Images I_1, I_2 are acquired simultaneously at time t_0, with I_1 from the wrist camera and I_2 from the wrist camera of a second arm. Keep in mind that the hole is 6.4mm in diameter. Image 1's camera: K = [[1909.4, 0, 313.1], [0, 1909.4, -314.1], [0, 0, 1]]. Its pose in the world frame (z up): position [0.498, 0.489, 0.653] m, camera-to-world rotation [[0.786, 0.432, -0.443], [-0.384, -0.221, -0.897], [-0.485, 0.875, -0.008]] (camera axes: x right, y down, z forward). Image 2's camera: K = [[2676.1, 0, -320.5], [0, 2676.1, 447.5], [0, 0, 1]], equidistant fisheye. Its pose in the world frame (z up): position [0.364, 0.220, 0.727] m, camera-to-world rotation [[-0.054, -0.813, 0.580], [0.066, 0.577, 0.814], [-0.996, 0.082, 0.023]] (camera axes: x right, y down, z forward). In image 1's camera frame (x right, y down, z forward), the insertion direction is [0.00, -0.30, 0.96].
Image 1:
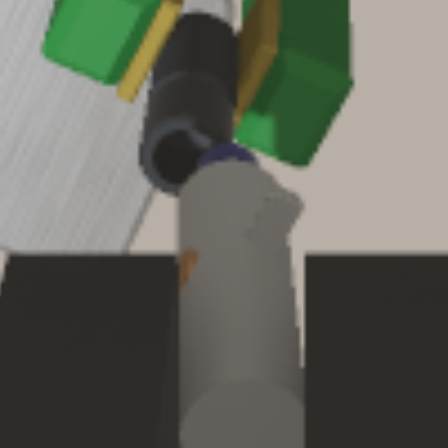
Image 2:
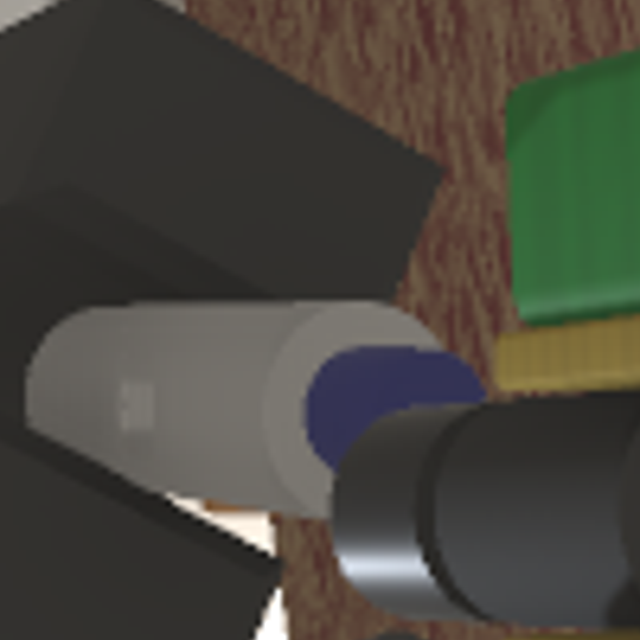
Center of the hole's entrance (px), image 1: (185, 158)
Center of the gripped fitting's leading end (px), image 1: (228, 169)
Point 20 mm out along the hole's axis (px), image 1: (170, 279)
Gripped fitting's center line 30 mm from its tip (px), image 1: (240, 365)
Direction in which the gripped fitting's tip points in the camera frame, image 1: [-0.08, -0.30, 0.95]
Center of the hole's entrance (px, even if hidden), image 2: (417, 513)
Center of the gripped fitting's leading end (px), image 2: (432, 417)
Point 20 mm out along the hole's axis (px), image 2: (220, 517)
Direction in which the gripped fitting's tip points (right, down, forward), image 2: [0.22, 0.04, -0.98]
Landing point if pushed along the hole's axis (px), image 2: (438, 417)
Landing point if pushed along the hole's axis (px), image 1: (228, 166)
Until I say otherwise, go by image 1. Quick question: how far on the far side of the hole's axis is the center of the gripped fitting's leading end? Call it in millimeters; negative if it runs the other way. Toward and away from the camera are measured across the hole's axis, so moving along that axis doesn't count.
0.4
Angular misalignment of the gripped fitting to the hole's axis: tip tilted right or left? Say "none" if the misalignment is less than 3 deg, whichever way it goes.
Left
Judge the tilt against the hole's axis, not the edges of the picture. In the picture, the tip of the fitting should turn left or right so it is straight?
right
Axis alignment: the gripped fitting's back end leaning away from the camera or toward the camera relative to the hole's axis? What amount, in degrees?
0 deg
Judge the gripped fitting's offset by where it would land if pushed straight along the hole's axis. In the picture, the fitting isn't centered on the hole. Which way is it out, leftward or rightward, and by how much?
Rightward, 4.3 mm
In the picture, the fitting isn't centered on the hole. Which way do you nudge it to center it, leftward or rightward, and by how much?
Leftward, 4.3 mm
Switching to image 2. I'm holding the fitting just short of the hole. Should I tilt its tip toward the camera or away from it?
Away from the camera.
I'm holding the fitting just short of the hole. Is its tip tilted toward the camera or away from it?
Toward the camera.
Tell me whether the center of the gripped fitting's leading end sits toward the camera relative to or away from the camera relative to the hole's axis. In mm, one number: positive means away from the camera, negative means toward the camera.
1.3
